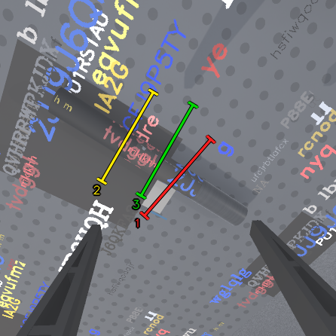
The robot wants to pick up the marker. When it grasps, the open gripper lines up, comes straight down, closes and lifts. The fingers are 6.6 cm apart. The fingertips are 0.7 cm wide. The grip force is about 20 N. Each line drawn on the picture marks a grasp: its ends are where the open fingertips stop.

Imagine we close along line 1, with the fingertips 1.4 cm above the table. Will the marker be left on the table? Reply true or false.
true
